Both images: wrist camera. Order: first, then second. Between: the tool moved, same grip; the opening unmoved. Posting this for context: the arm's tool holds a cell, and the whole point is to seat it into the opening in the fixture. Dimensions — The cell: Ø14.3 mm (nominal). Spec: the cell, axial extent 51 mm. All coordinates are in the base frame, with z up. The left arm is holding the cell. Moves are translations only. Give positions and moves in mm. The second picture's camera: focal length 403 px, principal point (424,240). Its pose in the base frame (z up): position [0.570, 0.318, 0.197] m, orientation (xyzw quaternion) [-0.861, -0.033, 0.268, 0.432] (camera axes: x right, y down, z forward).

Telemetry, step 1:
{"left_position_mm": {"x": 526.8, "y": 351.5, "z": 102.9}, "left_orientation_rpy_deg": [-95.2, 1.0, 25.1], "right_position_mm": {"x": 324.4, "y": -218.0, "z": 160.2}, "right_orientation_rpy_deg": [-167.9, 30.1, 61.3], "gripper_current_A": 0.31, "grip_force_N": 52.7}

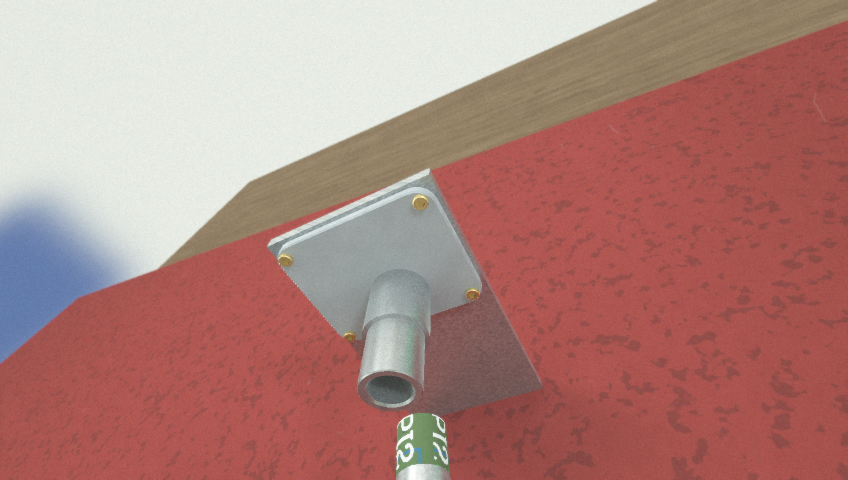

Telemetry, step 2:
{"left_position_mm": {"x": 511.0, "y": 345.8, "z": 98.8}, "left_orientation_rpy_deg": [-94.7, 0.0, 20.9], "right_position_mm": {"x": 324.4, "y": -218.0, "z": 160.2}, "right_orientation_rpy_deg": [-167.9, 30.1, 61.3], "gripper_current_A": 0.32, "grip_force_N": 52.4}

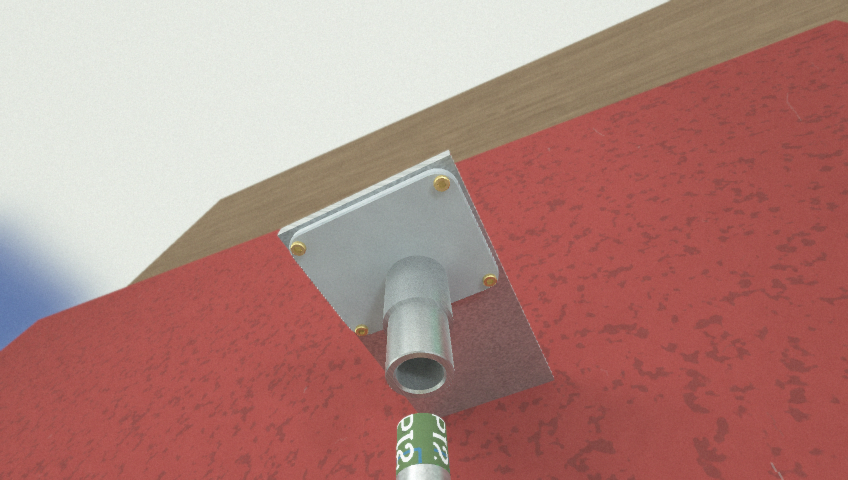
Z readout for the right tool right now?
160.2 mm
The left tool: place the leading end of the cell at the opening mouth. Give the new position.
{"x": 504.9, "y": 362.6, "z": 99.3}
